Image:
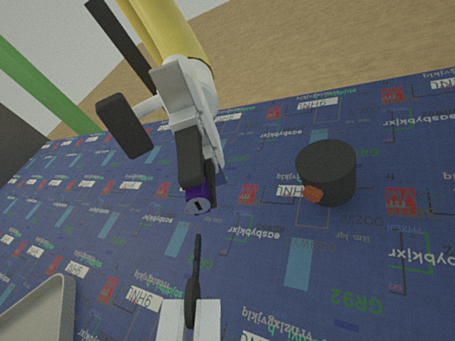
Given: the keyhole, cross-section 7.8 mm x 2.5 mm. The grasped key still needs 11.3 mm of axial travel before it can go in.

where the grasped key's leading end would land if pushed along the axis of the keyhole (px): (198, 218)

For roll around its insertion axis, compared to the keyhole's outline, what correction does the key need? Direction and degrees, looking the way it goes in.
Counterclockwise 10°

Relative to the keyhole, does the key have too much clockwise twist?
Yes.

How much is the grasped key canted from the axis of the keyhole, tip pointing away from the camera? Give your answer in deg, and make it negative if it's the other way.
-3
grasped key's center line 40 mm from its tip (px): (191, 317)

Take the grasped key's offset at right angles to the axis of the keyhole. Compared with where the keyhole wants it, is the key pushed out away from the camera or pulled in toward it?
Pushed out
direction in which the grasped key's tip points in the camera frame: [0.00, -0.69, 0.73]

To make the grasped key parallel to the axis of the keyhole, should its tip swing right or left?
left

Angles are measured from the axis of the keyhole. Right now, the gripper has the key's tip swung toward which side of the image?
Right
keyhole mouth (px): (198, 205)
